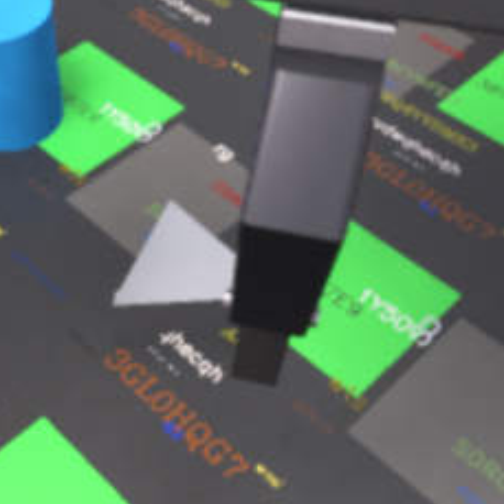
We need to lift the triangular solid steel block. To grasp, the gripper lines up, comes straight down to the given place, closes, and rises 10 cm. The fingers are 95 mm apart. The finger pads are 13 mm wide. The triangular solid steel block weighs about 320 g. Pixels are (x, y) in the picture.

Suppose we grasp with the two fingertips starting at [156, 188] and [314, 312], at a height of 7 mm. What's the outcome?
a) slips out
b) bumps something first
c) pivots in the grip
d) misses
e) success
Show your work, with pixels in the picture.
Way in: clear.
Between the pads: nothing. They close 4 mm to the side of it.
Answer: d
